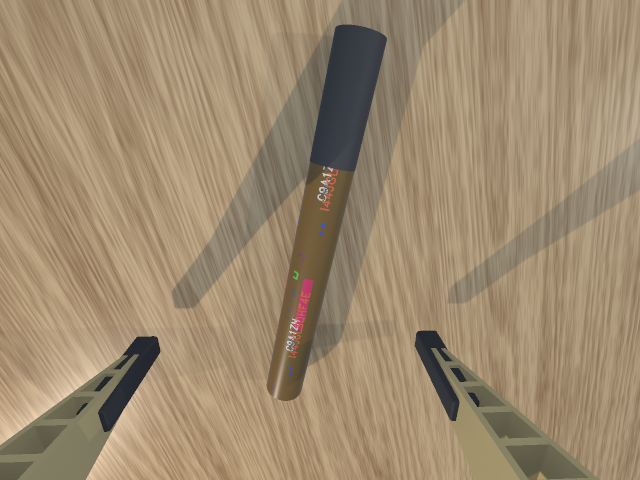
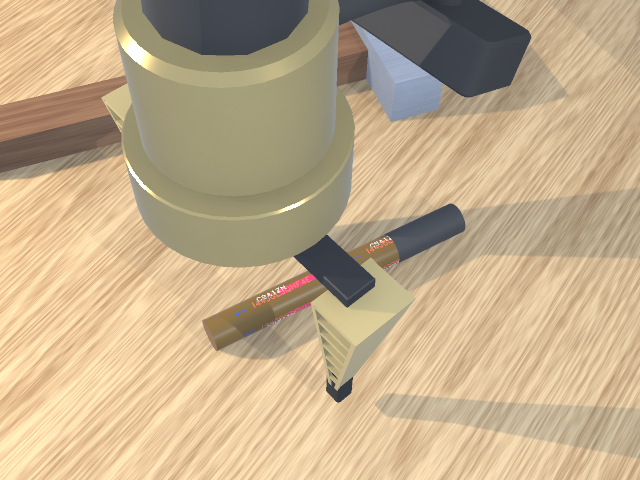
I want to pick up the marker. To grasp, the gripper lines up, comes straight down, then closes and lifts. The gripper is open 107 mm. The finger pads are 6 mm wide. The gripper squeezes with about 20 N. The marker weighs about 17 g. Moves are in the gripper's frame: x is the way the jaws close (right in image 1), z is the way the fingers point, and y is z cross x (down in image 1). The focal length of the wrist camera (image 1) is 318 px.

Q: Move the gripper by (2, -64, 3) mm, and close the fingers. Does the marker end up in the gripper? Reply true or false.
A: true
